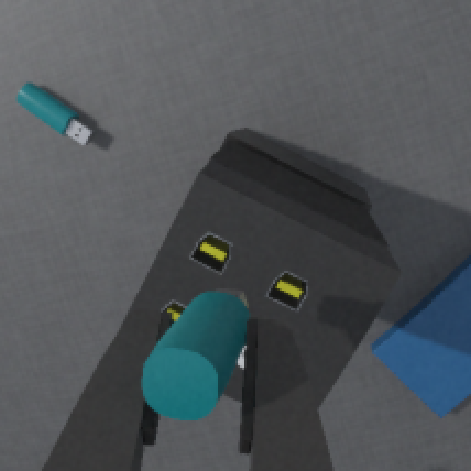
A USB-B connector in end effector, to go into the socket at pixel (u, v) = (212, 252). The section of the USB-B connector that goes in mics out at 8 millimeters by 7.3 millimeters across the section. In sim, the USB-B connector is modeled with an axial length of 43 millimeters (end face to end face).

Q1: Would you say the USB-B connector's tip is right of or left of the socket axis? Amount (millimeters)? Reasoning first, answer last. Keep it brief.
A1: Tip at x=229, y=304, socket at x=212, y=252
Gap along the axis ≈ 22.4 mm
Pushed straight in, it lands at x=237, y=274
Its miss has a component of 31.1 px right
Scale that way ≈ 3.95 px/mm
Offset = 31.1 / 3.95 = 7.9 mm
=> Right, 7.9 mm
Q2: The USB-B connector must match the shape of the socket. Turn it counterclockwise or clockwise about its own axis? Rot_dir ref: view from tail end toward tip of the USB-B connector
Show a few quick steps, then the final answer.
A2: Across its tip, its midline runs from x=211, y=302 to x=247, y=306
Matched to the socket, that would run from x=213, y=295 to x=245, y=313
So it's rolled about 23° counterclockwise
=> Clockwise
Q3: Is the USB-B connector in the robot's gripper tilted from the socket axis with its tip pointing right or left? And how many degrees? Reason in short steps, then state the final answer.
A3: Tip at x=229, y=304
30 mm back along its center line: x=198, y=355
If it were straight, that would be at x=212, y=362
The difference has a component of 16.0 px left
At about 5.77 px/mm, that's 16.0 / 5.77 = 2.8 mm
Its tail end leans asin(2.8 / 30) = 5° that way, so its tip points right
=> Right, 5 degrees
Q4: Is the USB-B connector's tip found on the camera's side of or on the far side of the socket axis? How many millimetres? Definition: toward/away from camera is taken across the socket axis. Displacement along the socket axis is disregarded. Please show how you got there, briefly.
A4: Tip at x=229, y=304, socket at x=212, y=252
Gap along the axis ≈ 22.4 mm
Pushed straight in, it lands at x=237, y=274
Its miss has a component of 12.3 px away from the camera
Scale that way ≈ 3.73 px/mm
Offset = 12.3 / 3.73 = 3.3 mm
=> Far side, 3.3 mm
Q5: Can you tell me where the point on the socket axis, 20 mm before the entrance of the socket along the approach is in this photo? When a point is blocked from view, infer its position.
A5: x=201, y=275
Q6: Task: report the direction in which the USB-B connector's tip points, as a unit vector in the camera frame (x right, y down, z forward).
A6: [0.18, 0.05, 0.98]
